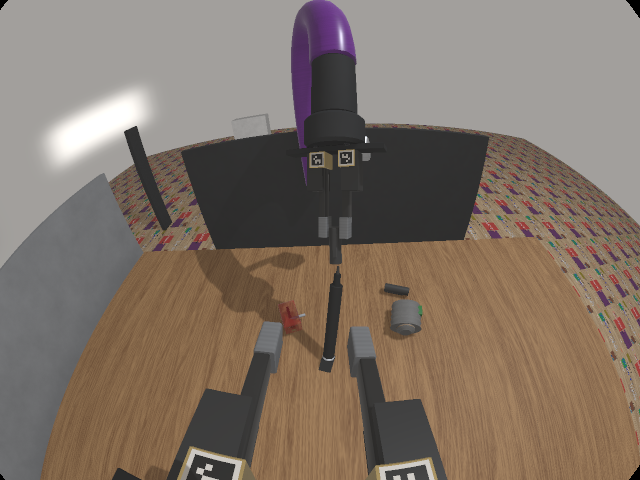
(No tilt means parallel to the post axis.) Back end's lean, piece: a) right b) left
b
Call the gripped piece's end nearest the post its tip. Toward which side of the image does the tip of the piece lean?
Right
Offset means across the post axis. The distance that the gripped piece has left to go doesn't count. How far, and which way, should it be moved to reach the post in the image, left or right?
3.1 mm right
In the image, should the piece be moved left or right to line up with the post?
Right
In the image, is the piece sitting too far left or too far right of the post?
Left
